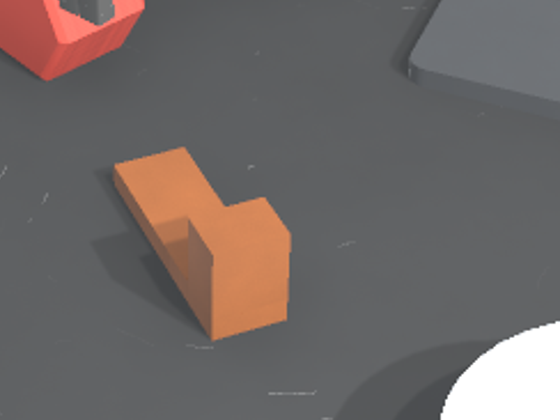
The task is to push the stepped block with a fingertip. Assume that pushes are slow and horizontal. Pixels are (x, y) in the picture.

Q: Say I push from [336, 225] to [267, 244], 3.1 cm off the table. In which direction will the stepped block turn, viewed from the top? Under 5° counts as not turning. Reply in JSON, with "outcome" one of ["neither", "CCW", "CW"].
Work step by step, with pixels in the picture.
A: In the picture, it goes mostly left.
The center of mass is at [214, 247]. Projected to the push's height, it's at [214, 216].
The push's line passes below the center of mass.
Pushing left, below the center of mass, turns it clockwise.
Answer: {"outcome": "CW"}
